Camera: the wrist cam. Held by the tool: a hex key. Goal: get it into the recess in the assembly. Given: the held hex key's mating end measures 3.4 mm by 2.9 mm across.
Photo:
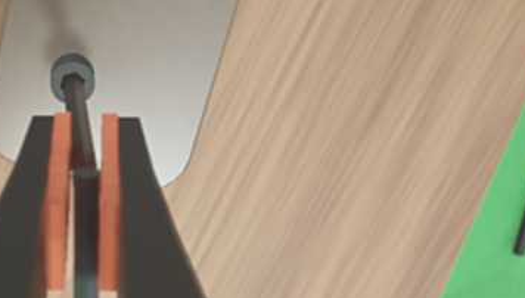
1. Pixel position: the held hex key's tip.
(73, 88)

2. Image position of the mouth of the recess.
(72, 83)

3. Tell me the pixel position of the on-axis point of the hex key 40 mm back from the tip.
(86, 184)

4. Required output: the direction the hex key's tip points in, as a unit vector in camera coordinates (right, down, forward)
[-0.07, -0.32, 0.95]

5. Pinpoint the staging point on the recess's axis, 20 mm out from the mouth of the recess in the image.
(73, 129)

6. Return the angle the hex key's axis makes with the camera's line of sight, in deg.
15°

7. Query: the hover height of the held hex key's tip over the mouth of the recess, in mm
4.8 mm

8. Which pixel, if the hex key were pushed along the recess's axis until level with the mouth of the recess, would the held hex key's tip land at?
(73, 78)

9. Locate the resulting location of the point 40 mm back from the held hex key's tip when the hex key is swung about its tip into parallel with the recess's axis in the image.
(75, 203)

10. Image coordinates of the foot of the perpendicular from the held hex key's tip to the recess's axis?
(72, 93)

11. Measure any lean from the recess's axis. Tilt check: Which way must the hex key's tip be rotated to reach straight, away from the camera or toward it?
The tip must be rotated 3° toward the camera.

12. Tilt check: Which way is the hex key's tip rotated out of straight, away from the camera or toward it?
The tip is rotated 3° away from the camera.

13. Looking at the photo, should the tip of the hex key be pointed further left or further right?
It should be pointed further right.

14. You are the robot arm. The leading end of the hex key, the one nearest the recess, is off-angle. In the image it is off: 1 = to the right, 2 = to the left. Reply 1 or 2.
2

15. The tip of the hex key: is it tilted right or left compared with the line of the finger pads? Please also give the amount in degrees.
Left, 4°

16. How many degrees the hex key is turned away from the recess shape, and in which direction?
13° counterclockwise

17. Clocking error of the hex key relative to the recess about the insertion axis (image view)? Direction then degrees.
CCW 13 deg

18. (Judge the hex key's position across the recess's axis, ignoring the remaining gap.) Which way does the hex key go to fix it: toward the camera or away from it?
Away from the camera, 0.9 mm.

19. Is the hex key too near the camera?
Yes
